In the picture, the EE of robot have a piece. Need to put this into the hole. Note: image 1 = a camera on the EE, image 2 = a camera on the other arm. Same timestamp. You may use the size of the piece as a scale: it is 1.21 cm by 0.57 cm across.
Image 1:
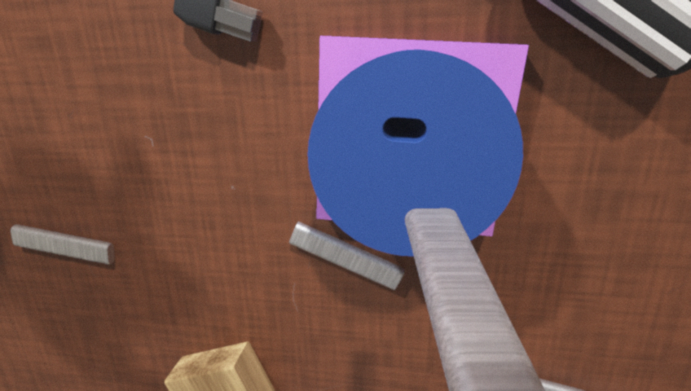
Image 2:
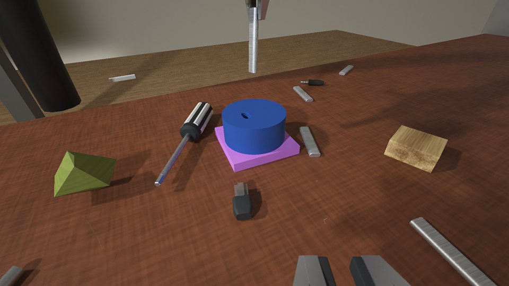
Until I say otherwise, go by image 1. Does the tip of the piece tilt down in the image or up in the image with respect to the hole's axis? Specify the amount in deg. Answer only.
up, 7 degrees
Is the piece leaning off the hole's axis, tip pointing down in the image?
no
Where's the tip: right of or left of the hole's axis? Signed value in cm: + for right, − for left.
0.71
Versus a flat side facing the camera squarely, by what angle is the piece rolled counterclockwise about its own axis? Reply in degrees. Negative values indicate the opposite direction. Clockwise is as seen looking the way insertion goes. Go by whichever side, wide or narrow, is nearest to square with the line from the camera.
-23
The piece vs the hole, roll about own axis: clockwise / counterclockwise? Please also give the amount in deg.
counterclockwise, 2 degrees
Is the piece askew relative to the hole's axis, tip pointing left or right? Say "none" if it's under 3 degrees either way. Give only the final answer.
left
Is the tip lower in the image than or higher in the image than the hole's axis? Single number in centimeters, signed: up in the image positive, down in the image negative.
-1.23
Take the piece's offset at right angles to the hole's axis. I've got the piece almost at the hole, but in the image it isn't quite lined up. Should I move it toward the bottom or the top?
top
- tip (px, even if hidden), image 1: (430,218)
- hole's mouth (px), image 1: (404,129)
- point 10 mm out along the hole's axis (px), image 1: (404,136)
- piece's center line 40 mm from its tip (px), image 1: (484,360)
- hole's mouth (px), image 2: (245,115)
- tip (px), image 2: (252,72)
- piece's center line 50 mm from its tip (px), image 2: (254,14)
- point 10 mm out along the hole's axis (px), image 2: (245,106)
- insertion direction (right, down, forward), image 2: [0.02, 0.81, 0.58]
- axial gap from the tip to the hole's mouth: 4.10 cm
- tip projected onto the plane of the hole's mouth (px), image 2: (253,110)
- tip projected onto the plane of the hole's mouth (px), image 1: (424,168)
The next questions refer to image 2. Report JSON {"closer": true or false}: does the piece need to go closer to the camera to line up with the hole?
{"closer": true}
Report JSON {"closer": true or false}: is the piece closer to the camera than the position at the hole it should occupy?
{"closer": false}
